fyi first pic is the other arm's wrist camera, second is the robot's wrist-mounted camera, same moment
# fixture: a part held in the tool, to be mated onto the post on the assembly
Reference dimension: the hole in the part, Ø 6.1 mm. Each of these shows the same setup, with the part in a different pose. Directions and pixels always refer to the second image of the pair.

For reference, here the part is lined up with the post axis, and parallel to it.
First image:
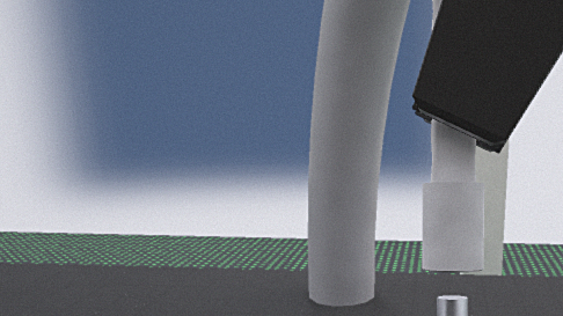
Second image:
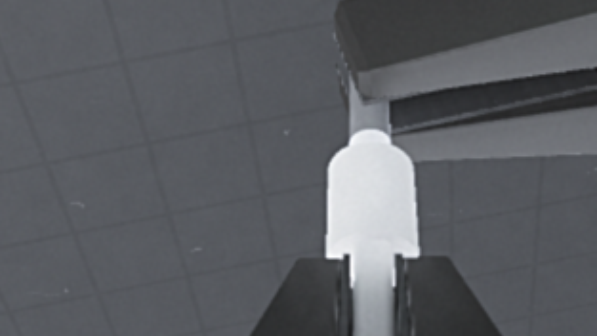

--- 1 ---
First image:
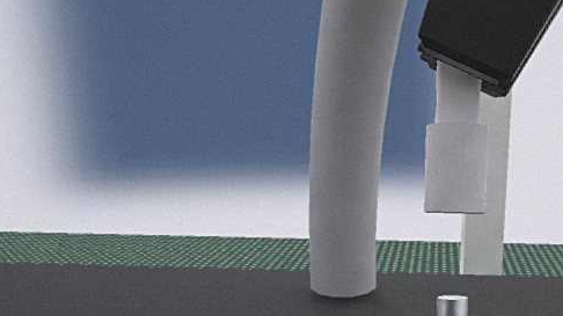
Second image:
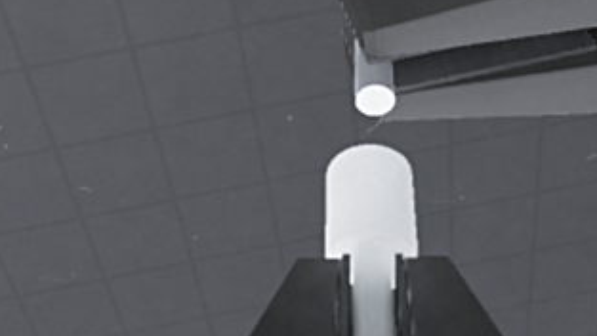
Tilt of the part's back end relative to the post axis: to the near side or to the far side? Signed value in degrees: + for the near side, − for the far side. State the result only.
1
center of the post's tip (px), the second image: [375, 100]

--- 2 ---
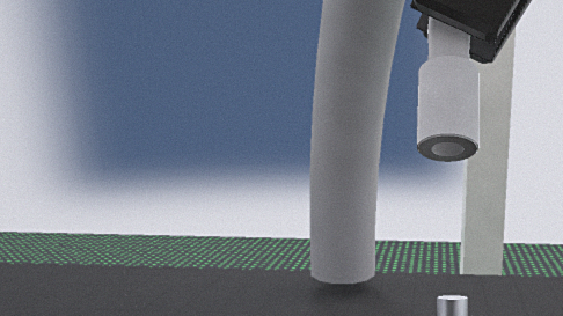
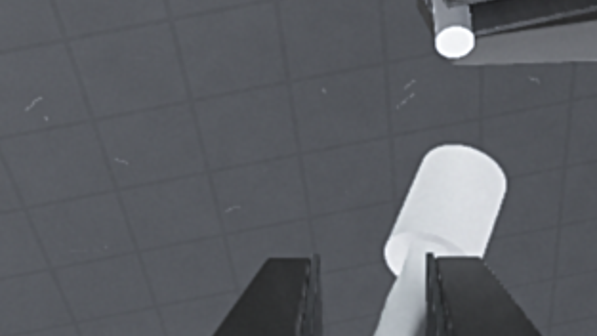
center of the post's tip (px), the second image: [454, 42]

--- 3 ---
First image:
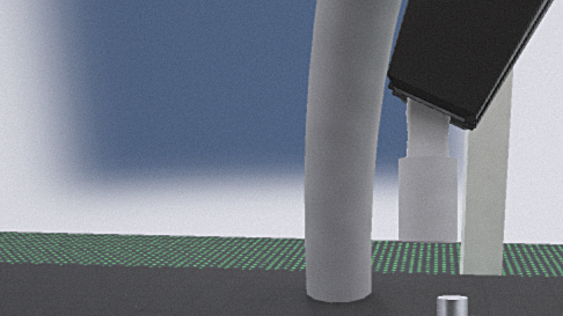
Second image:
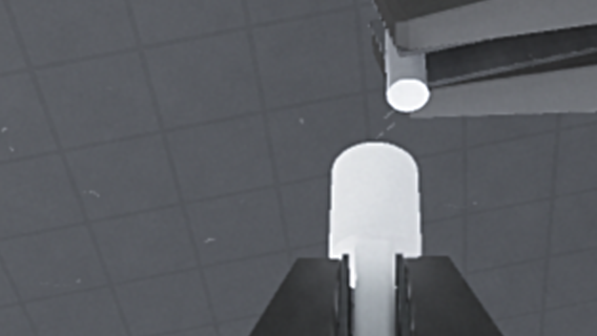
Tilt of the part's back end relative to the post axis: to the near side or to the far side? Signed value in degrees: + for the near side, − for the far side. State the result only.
0
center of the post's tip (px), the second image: [407, 95]

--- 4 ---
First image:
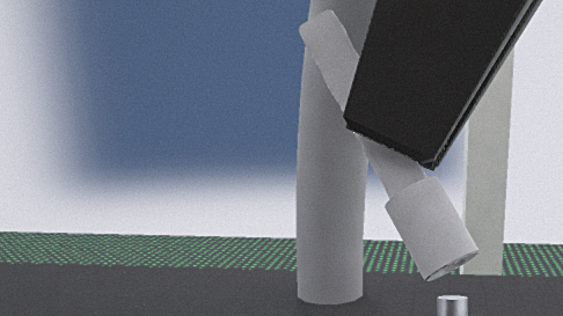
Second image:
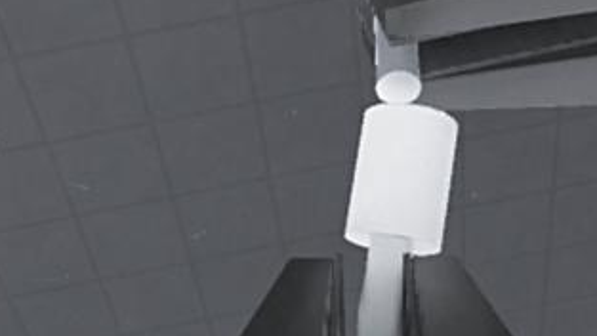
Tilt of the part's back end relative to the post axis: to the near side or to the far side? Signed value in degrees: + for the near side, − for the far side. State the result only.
-30
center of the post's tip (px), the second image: [398, 88]
